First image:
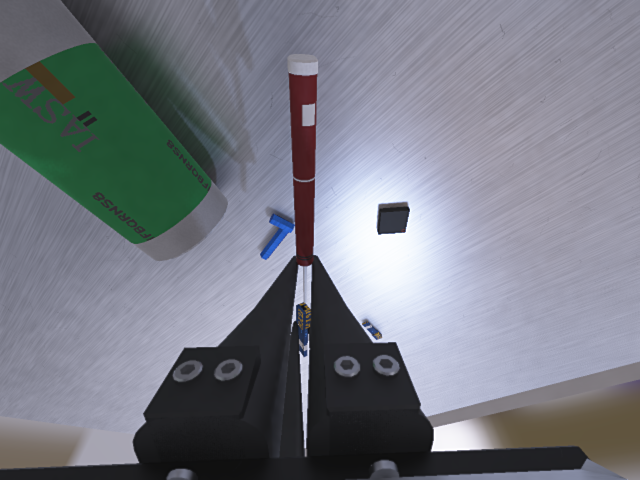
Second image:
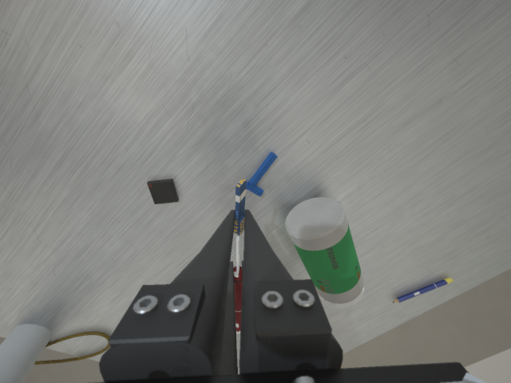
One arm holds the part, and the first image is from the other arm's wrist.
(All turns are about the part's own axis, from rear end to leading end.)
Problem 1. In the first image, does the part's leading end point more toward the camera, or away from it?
toward

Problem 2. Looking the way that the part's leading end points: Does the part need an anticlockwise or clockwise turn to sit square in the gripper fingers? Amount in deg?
26.8° anticlockwise

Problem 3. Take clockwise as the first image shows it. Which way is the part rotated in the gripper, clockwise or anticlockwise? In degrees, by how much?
26.8° anticlockwise

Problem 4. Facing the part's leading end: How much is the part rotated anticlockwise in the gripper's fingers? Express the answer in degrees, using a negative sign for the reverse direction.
+26.8
